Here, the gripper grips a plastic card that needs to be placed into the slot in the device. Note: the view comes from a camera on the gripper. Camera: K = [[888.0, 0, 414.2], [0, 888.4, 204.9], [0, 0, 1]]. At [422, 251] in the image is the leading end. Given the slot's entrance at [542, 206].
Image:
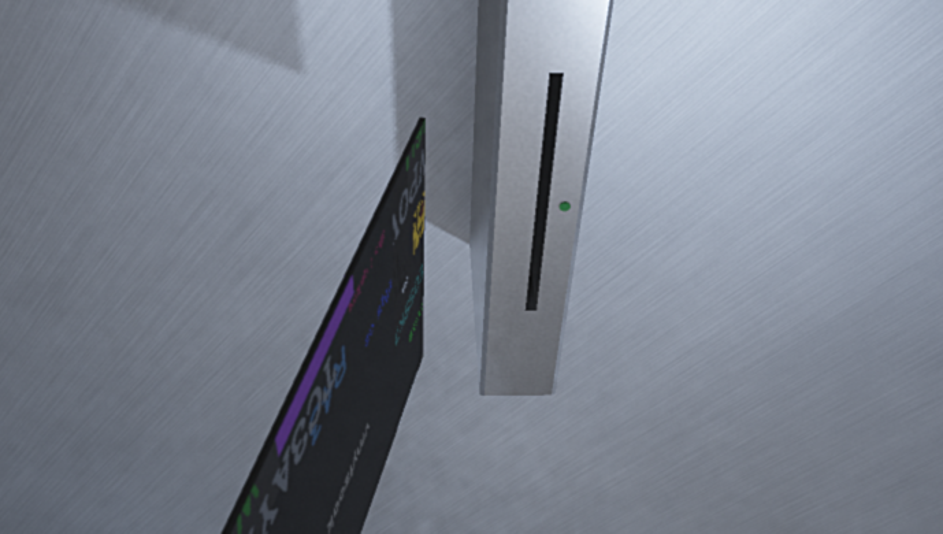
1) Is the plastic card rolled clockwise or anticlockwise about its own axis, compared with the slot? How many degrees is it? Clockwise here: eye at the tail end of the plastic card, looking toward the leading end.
Clockwise, 1°

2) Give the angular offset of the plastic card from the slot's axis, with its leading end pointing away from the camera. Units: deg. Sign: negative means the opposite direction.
2

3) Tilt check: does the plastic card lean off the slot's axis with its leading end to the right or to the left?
Right

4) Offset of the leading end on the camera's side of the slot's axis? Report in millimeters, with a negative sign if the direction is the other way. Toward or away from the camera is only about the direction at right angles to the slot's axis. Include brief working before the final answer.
Leading end at [422, 251], slot at [542, 206]
Gap along the axis ≈ 13.2 mm
Pushed straight in, it lands at [421, 197]
Its miss has a component of 18.9 px nearer to the camera
Scale that way ≈ 4.26 px/mm
Offset = 18.9 / 4.26 = 4.4 mm
=> 4.4
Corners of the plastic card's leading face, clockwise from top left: [420, 123], [426, 124], [423, 351], [418, 350]
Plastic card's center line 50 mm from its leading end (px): [311, 529]
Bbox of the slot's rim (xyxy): [525, 73, 563, 310]
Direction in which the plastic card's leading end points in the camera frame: [0.28, -0.64, 0.71]
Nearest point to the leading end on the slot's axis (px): [550, 259]
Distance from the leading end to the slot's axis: 21.2 mm
